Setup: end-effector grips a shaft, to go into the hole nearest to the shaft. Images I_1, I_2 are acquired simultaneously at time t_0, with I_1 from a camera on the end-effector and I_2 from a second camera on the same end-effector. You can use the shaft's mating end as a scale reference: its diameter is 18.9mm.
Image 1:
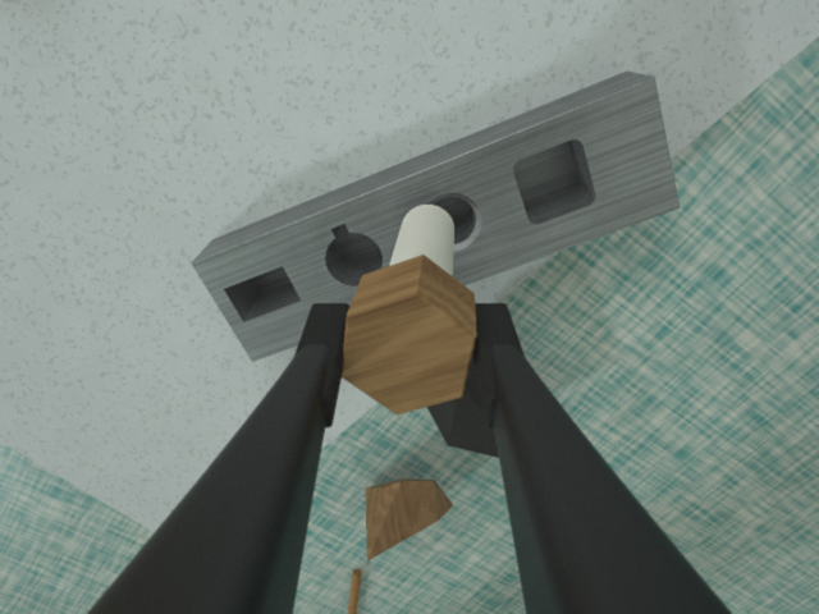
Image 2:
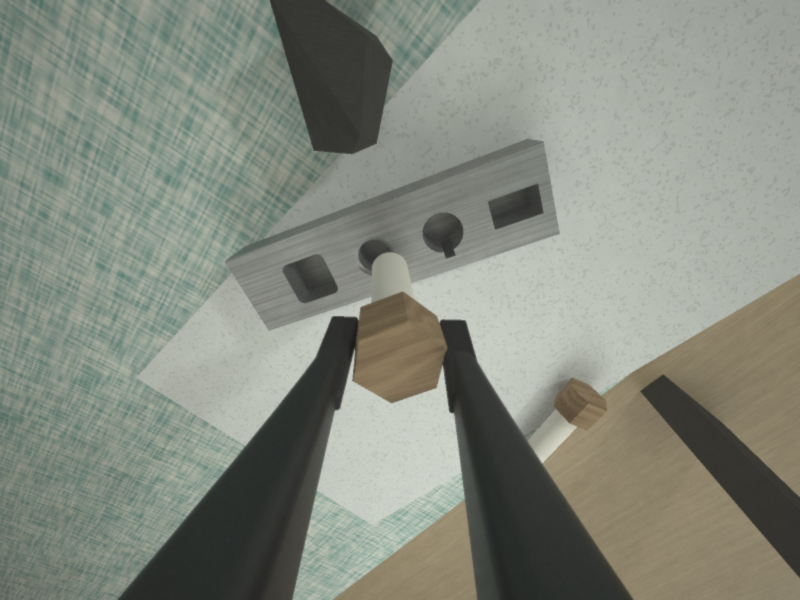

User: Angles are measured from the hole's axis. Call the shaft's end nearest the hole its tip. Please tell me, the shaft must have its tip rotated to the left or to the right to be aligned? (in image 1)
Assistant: To the left.

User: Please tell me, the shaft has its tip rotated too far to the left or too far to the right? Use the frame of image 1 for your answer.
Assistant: Too far to the right.

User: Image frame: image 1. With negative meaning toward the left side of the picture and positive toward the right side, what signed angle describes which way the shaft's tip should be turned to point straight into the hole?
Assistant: -5°

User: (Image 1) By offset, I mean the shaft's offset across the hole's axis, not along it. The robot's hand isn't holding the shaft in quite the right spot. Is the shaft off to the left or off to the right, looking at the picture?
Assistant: It's off to the left.

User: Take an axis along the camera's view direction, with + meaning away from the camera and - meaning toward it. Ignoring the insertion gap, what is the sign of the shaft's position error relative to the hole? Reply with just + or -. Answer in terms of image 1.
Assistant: -

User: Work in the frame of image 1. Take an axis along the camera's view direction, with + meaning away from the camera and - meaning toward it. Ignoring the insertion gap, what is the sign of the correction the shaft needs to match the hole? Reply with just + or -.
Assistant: +
